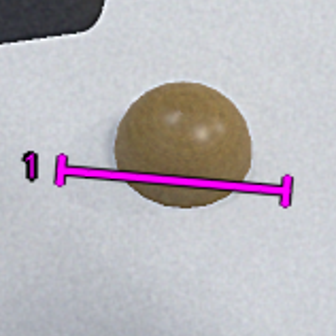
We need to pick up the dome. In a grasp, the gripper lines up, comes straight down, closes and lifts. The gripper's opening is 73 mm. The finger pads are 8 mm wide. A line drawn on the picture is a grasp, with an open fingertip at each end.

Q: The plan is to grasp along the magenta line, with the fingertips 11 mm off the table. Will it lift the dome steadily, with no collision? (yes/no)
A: no
